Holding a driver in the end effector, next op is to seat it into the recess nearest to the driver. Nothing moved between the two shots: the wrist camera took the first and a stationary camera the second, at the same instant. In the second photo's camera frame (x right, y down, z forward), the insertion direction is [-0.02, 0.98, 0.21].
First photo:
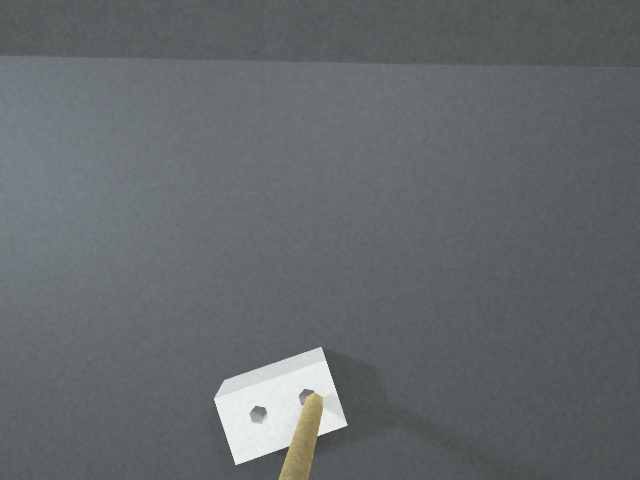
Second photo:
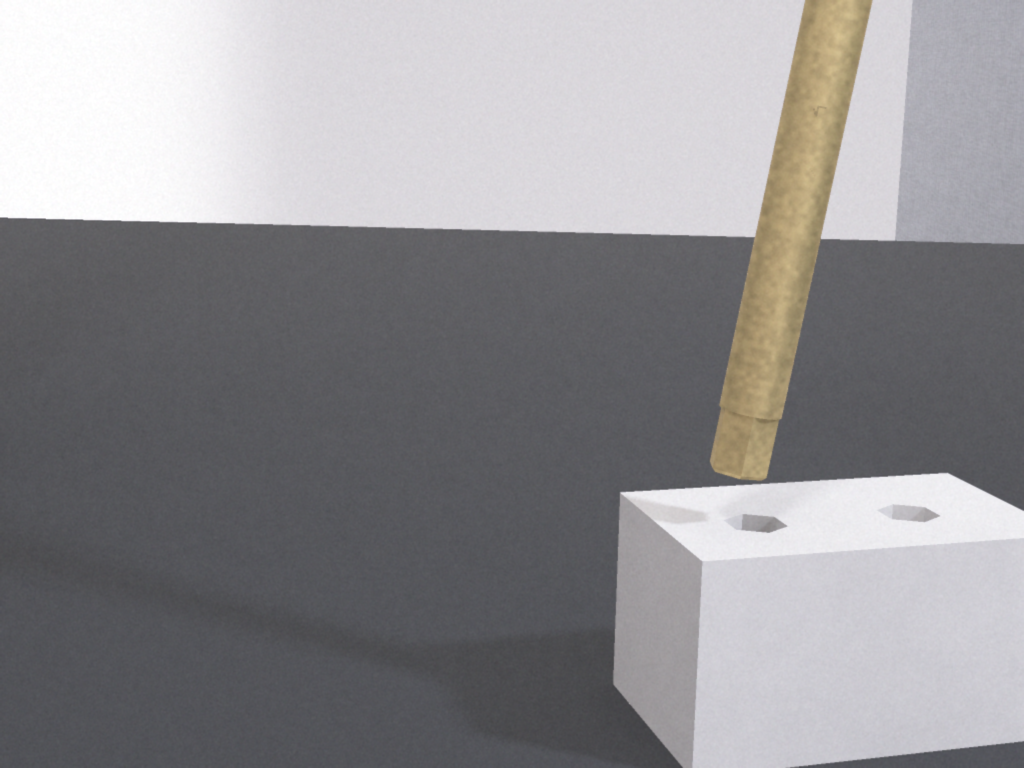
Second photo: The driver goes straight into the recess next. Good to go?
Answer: Not yet. Swing the driver's rear end 9° left and 4° toward the camera, pivoting on its tip. Turn it 18° counterclockwise, as seen from its rear end. Move the driver 3.3 mm right and 1.2 mm away from the camera. Then guide it straight in.
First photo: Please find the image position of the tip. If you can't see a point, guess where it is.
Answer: (315, 401)
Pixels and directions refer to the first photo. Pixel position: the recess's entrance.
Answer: (307, 397)
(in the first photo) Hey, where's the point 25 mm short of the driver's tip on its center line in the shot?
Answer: (309, 422)
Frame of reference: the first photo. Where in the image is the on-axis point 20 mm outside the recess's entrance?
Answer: (309, 411)
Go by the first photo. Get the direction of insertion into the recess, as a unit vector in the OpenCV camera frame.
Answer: [-0.05, 0.03, 1.00]
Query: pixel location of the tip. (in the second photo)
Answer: (737, 473)
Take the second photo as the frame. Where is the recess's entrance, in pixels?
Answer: (755, 523)
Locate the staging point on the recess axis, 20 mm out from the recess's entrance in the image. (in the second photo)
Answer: (762, 400)
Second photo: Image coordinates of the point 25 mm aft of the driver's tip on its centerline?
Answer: (770, 317)
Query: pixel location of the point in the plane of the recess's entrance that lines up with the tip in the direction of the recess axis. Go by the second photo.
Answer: (734, 524)
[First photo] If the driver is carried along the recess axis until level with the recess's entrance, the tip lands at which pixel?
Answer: (314, 396)
